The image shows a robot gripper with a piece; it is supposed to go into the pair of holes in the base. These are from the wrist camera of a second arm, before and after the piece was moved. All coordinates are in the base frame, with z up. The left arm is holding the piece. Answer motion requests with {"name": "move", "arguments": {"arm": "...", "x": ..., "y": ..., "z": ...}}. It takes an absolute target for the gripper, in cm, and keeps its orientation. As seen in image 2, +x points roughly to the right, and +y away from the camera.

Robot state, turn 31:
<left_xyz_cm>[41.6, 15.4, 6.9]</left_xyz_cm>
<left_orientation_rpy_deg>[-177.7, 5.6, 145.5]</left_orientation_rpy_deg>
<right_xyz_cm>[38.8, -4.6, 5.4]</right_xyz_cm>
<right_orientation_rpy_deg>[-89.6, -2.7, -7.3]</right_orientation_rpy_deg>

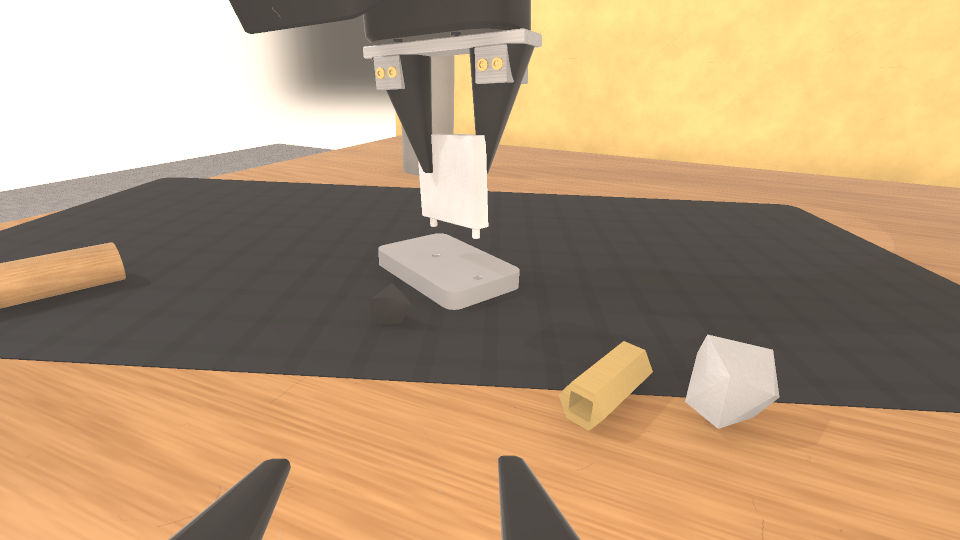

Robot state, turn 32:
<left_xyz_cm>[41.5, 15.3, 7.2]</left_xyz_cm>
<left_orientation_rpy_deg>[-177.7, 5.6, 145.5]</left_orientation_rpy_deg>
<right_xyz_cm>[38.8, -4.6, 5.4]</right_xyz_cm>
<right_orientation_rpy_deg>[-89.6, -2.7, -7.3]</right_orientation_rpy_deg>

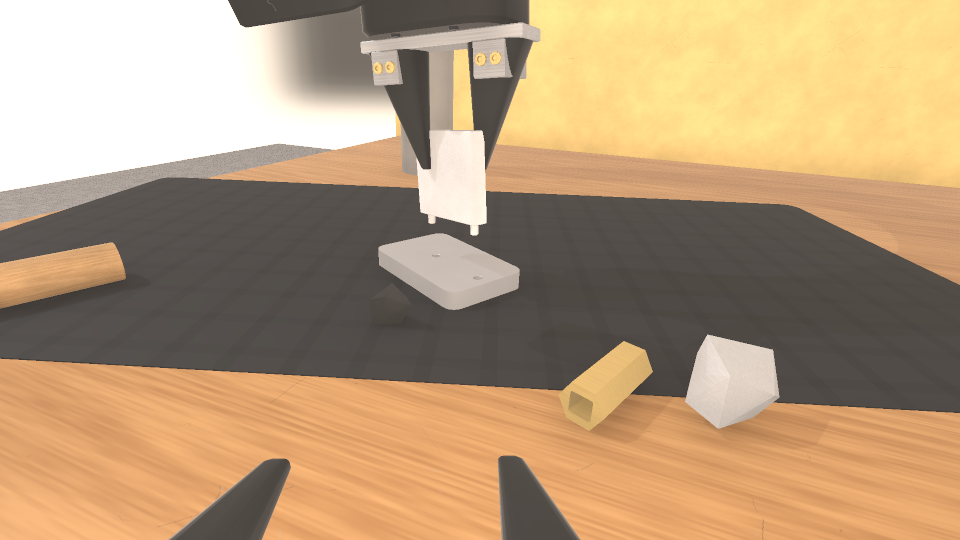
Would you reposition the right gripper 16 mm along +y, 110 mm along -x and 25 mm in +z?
{"name": "move", "arguments": {"arm": "right", "x": 27.8, "y": -3.0, "z": 7.9}}
